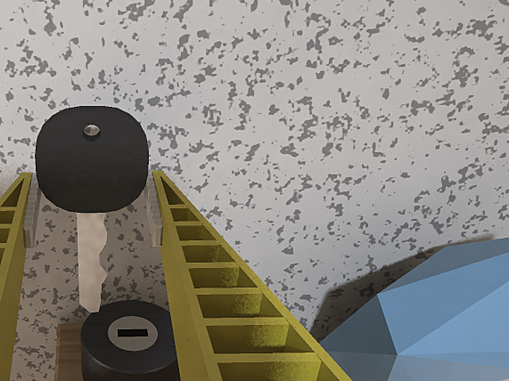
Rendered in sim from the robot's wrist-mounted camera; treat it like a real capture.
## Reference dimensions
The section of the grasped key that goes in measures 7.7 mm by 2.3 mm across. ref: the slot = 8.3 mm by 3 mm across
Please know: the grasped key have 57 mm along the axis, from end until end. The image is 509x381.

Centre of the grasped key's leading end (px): [94, 309]
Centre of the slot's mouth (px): [132, 333]
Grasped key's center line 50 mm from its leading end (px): [91, 138]
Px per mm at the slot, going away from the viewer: 2.5
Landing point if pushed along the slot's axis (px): [94, 332]
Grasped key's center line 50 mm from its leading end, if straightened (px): [91, 138]
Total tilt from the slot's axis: 0°
